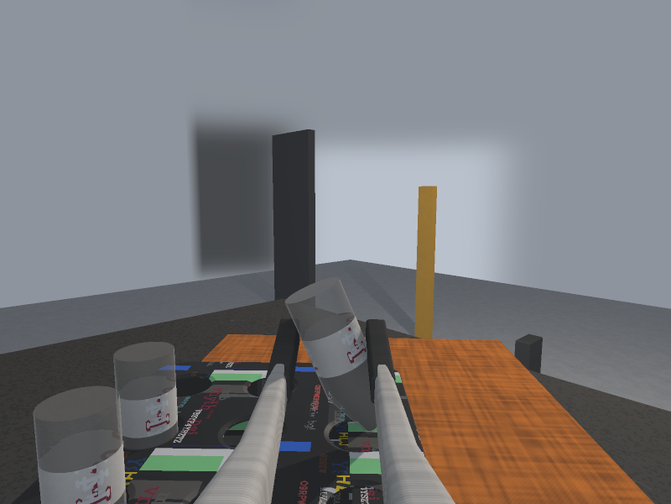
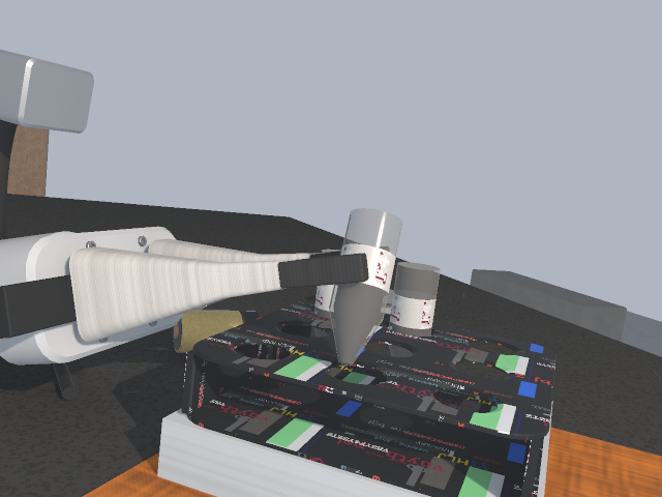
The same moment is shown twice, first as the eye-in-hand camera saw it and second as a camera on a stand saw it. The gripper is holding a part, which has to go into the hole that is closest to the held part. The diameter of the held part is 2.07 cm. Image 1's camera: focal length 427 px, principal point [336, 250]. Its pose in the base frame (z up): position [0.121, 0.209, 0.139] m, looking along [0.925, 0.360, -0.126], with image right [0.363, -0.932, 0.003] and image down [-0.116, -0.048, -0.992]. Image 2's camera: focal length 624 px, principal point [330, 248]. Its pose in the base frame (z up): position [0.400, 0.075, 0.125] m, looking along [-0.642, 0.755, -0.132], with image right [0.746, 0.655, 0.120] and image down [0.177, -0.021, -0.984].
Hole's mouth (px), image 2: [358, 371]
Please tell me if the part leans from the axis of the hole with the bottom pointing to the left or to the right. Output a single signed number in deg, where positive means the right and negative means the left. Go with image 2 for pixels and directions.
-5
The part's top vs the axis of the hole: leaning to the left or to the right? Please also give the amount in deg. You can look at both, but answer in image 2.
Right, 5°
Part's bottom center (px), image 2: [345, 363]
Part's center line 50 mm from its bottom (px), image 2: [372, 234]
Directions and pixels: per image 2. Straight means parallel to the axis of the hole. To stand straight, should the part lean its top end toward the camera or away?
toward
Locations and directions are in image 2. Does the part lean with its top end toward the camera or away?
away
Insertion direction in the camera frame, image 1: [0.00, 0.99, 0.13]
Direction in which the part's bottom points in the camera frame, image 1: [0.38, 0.91, 0.14]
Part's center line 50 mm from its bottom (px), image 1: [319, 307]
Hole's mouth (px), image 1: [358, 432]
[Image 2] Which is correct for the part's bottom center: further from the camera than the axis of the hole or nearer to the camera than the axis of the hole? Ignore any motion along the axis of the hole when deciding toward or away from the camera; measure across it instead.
Nearer
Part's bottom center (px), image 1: [372, 428]
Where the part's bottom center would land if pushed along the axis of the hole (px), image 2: [344, 373]
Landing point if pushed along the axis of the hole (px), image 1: [372, 438]
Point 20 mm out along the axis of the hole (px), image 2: [364, 319]
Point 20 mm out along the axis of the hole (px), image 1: [358, 382]
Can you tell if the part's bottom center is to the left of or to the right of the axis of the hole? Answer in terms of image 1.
Right
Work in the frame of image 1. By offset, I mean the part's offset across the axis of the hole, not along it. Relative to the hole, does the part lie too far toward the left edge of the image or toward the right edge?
It lies too far toward the right edge.
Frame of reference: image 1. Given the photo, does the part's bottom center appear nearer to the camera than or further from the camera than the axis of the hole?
Nearer
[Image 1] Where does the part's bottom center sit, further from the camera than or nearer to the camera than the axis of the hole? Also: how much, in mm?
Nearer, 3.5 mm
